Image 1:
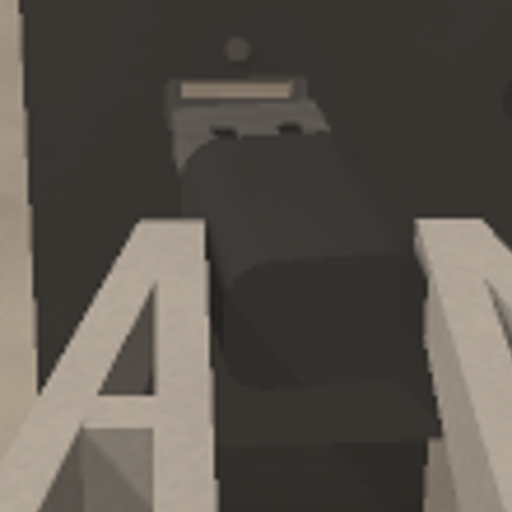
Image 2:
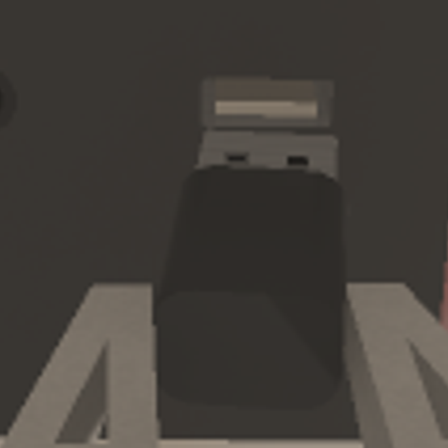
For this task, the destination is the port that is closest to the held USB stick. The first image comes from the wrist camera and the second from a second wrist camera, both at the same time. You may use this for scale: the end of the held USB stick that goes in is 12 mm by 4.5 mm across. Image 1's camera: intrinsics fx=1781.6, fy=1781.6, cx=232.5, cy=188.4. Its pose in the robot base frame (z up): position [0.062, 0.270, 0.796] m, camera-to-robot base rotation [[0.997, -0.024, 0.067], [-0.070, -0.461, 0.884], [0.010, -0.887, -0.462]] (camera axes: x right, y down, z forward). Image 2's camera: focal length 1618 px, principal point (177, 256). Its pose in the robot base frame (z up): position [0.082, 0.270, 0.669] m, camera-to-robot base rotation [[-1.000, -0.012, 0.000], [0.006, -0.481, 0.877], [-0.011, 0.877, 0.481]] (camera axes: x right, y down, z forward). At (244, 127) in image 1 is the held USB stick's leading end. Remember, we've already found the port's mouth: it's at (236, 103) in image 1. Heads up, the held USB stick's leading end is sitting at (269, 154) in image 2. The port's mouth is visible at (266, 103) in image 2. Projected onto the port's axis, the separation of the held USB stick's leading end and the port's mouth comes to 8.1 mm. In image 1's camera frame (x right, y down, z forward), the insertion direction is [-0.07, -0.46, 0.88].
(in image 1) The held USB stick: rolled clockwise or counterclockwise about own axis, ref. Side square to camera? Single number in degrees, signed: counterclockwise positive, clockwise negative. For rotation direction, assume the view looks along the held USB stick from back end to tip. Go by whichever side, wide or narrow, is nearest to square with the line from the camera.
-21.4
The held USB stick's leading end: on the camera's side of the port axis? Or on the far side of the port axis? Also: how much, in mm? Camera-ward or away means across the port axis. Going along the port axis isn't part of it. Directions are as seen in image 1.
1.5 mm to the camera's side
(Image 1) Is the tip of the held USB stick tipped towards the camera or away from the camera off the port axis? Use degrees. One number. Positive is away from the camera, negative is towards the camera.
0.6
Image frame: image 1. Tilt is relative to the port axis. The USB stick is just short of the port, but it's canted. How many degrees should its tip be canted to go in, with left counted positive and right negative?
-5.6°
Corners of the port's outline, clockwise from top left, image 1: (166, 79), (307, 76), (306, 127), (166, 130)
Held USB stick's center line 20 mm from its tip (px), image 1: (290, 237)
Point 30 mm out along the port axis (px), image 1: (266, 276)
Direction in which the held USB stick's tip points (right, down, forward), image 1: [-0.16, -0.43, 0.89]
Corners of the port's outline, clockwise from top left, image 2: (201, 78), (333, 80), (330, 127), (200, 126)
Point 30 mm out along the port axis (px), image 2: (283, 255)
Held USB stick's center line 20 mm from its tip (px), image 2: (256, 265)
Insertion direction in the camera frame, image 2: [0.01, -0.48, 0.88]
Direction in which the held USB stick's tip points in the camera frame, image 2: [0.10, -0.50, 0.86]
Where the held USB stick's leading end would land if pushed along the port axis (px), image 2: (266, 117)
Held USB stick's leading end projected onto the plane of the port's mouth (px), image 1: (237, 88)
